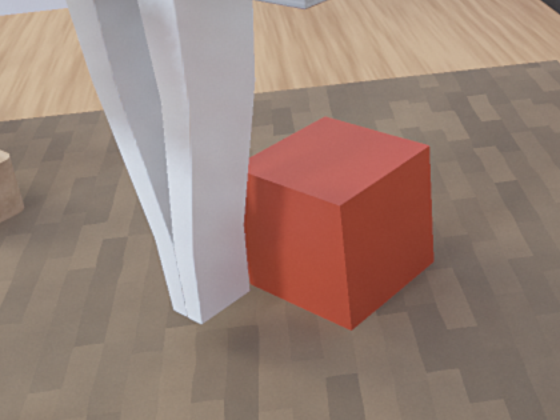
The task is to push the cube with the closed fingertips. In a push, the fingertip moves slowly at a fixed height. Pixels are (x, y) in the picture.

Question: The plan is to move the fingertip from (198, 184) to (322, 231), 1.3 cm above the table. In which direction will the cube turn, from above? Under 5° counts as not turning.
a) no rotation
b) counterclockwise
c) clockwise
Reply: a

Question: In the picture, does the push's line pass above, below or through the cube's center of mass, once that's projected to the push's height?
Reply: Through it

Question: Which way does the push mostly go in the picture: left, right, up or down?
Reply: right
